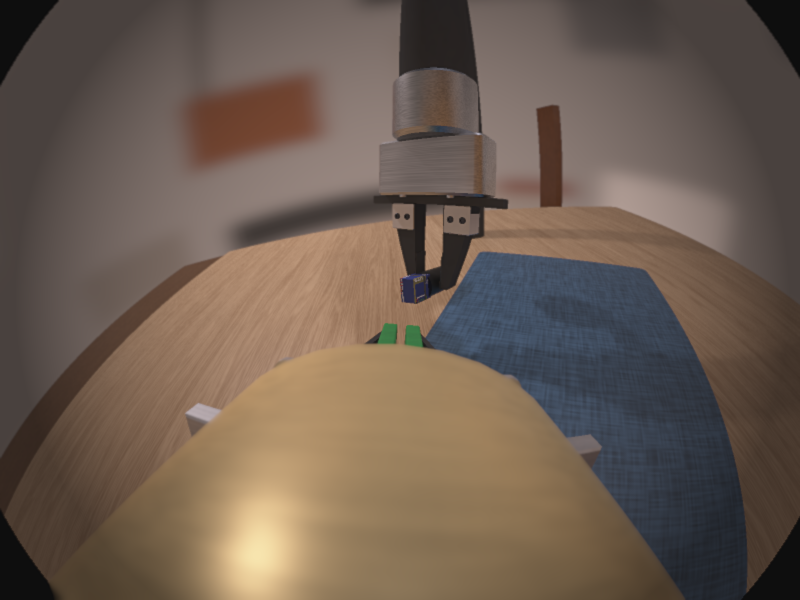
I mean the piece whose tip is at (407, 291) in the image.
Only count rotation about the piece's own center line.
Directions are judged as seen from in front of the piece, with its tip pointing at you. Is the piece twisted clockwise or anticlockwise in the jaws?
anticlockwise
